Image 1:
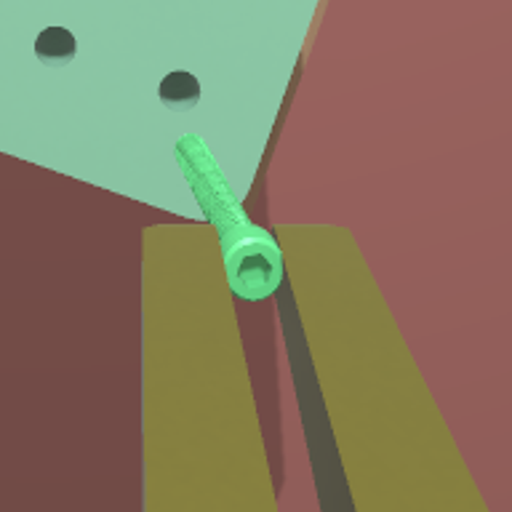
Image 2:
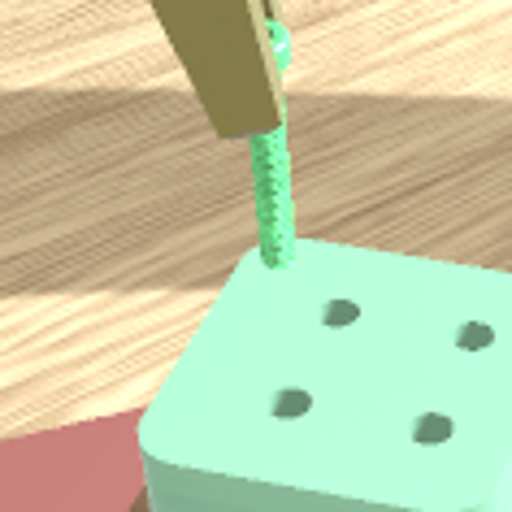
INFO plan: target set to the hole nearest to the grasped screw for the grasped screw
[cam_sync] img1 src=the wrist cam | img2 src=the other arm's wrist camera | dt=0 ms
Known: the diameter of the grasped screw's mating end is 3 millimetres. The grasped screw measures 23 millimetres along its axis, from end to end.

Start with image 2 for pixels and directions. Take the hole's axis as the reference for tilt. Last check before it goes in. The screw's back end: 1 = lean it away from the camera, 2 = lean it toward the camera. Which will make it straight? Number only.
1
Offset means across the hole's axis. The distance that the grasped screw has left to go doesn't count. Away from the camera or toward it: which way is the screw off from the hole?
away
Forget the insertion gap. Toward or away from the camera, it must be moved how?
Toward the camera
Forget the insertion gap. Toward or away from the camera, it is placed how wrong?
Too far away from the camera
